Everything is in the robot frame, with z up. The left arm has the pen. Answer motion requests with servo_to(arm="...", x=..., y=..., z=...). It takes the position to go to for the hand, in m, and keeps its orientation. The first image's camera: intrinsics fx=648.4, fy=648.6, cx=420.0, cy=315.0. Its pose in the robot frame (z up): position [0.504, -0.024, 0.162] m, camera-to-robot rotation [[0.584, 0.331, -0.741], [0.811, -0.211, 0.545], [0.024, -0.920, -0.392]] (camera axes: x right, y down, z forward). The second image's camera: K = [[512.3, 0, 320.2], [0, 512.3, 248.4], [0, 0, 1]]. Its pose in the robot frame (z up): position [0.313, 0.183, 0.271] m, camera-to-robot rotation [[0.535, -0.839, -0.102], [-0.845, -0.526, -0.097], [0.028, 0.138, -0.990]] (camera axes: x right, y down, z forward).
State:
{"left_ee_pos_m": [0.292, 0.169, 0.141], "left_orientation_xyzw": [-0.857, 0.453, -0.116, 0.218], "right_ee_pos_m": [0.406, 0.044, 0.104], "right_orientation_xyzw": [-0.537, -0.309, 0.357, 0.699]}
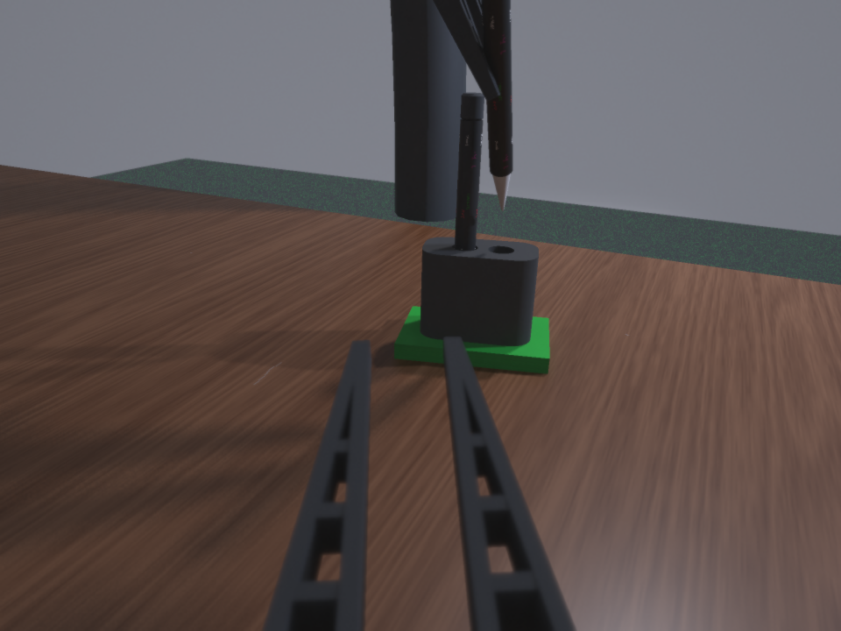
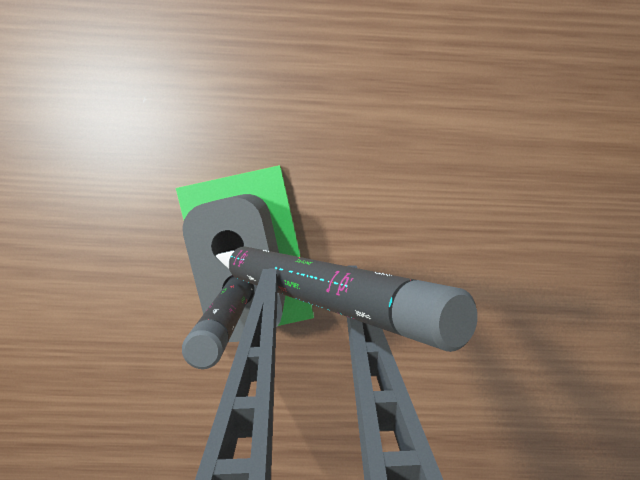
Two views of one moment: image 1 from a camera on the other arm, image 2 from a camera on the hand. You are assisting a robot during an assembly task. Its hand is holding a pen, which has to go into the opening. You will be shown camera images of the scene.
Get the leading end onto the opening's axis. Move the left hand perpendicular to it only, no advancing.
servo_to(arm="left", x=0.293, y=0.169, z=0.141)
